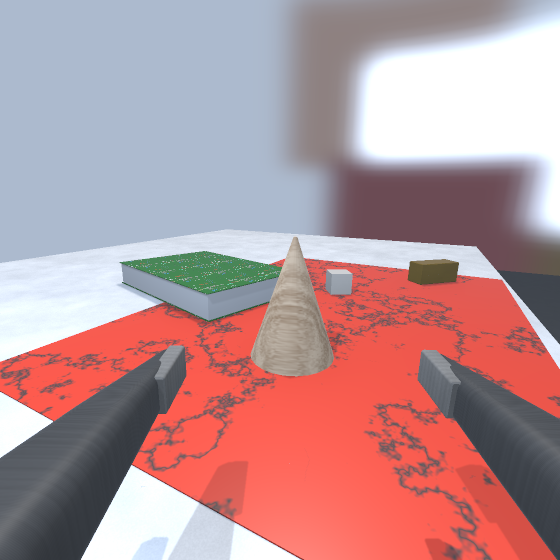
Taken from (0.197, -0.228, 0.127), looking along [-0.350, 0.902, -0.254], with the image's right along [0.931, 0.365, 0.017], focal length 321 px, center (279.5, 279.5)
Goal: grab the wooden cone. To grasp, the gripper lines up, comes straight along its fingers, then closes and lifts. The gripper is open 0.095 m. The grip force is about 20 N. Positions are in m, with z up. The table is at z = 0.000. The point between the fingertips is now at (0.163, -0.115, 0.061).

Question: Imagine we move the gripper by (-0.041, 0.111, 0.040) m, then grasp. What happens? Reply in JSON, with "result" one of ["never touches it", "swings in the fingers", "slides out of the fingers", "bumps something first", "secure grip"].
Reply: {"result": "never touches it"}

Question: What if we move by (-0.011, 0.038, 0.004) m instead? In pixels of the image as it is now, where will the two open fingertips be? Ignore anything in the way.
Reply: (214, 317) and (395, 320)

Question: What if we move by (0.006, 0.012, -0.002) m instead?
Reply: (214, 356) and (431, 359)

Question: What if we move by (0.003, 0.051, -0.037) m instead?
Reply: (248, 379) and (413, 381)

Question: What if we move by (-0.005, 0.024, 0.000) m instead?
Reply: (208, 336) and (406, 339)

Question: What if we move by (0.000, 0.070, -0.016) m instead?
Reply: (258, 332) and (412, 335)

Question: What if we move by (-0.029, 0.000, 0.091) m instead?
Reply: (107, 121) and (366, 125)

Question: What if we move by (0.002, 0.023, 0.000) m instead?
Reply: (220, 339) and (421, 342)
